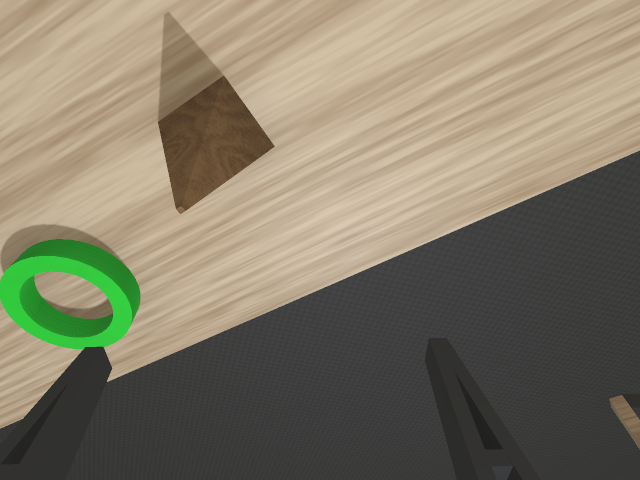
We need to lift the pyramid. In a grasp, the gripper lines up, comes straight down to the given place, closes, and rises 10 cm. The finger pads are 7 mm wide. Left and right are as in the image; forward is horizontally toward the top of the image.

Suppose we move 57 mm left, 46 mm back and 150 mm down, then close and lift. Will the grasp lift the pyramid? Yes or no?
No
